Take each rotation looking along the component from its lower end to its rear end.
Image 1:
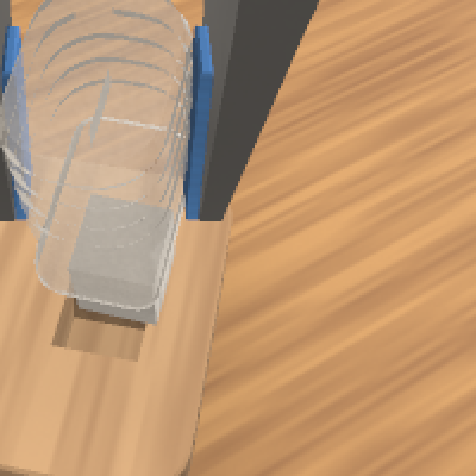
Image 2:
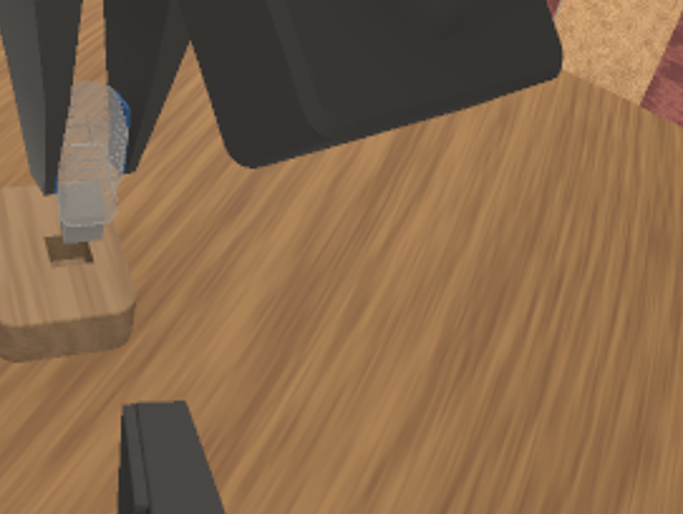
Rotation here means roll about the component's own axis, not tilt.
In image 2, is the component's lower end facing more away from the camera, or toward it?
Away
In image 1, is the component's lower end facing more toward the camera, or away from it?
Away
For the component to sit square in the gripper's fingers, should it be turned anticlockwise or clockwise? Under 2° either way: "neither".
Clockwise
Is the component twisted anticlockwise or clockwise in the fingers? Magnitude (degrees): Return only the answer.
Anticlockwise, 14.9°
